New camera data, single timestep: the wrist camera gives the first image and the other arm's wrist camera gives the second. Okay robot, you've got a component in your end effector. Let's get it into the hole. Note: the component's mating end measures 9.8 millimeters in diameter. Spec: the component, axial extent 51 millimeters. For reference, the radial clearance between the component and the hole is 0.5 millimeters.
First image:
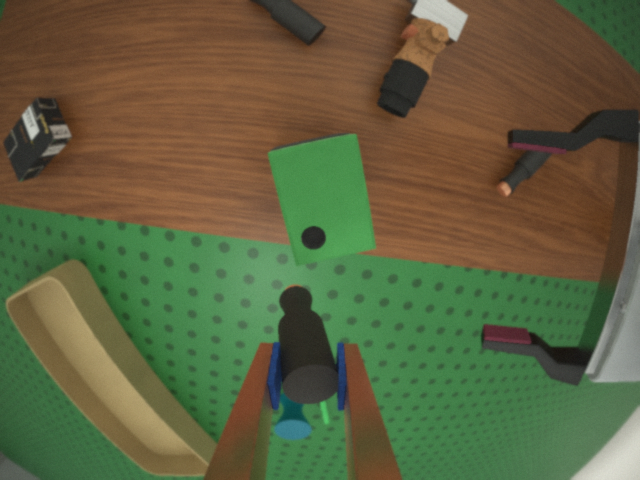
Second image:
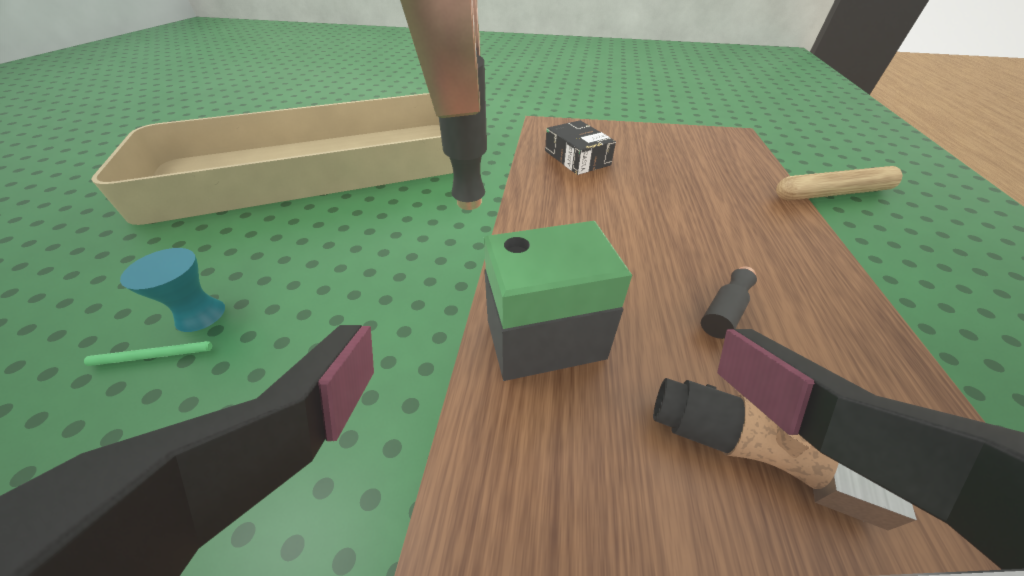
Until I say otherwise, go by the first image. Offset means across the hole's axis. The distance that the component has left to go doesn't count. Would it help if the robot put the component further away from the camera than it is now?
No
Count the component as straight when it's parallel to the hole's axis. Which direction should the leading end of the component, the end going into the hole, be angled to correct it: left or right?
right
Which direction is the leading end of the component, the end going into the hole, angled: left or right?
left
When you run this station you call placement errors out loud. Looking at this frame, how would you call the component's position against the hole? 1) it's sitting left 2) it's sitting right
1
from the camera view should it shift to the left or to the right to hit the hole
to the right
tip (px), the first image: [294, 294]
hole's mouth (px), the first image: [313, 238]
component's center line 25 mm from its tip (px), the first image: [301, 330]
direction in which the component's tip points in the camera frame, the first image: [-0.16, -0.32, 0.93]
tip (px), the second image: [469, 202]
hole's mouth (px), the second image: [516, 244]
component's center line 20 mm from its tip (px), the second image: [465, 157]
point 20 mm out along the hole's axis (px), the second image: [517, 202]
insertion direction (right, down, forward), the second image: [0.00, 0.71, 0.70]
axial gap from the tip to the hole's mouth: 15 mm
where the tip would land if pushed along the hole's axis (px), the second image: [471, 233]
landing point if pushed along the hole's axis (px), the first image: [294, 278]
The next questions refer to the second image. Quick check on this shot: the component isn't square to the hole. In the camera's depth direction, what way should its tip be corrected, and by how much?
Toward the camera, 5°
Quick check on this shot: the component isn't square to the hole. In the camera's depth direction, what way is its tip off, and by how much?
Away from the camera, 5°
